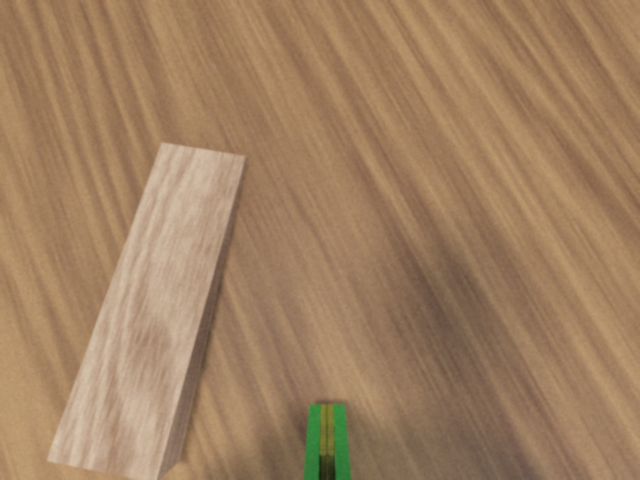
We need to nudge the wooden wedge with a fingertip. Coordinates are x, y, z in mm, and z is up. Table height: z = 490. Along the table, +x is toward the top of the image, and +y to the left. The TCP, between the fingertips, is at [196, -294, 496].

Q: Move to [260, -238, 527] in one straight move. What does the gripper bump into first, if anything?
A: Nothing
